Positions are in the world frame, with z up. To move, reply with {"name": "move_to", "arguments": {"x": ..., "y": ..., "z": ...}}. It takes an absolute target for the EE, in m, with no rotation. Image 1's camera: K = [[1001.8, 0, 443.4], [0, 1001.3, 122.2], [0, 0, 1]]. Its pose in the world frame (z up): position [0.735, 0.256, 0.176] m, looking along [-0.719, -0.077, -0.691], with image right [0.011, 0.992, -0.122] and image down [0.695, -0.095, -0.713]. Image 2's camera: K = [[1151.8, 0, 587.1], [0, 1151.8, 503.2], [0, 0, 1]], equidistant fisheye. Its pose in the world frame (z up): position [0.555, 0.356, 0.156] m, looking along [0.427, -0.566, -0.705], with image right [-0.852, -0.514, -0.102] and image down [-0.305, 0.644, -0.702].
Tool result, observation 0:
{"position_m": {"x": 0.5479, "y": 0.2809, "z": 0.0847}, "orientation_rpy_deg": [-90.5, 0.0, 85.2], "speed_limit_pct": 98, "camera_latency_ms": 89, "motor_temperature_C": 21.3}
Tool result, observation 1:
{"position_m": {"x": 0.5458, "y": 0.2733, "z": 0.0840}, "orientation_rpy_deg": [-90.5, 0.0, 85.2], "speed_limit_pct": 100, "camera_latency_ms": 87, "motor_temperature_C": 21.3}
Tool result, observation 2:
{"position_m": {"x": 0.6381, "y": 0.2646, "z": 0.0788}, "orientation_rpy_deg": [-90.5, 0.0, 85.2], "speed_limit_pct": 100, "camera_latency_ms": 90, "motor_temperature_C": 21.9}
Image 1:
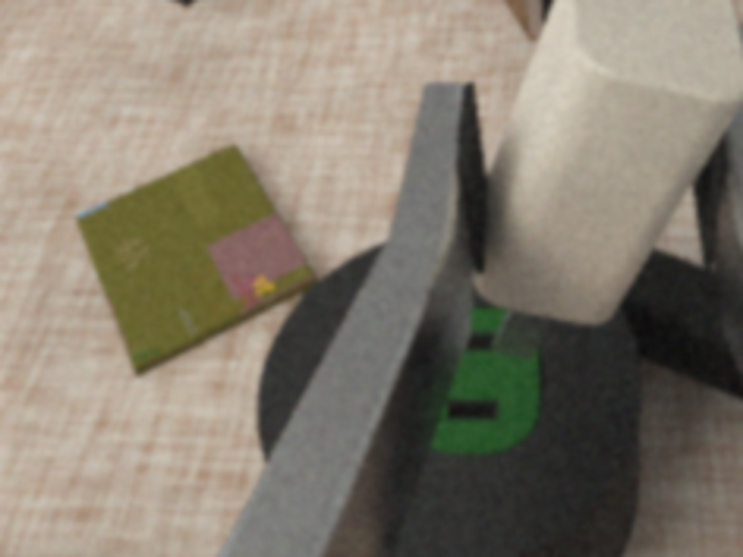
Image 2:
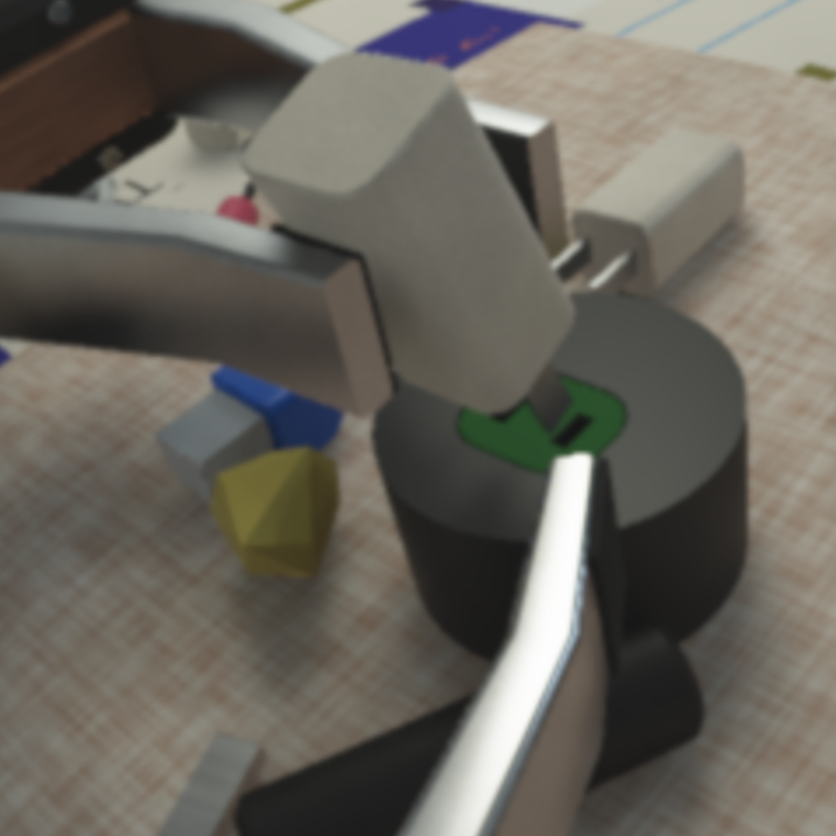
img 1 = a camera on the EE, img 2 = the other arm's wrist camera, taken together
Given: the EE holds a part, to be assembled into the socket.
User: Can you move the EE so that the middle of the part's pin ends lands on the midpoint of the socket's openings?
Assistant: {"name": "move_to", "arguments": {"x": 0.6416, "y": 0.2574, "z": 0.0690}}

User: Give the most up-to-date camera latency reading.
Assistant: 90 ms

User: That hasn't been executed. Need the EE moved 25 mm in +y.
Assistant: {"name": "move_to", "arguments": {"x": 0.6381, "y": 0.2896, "z": 0.0788}}
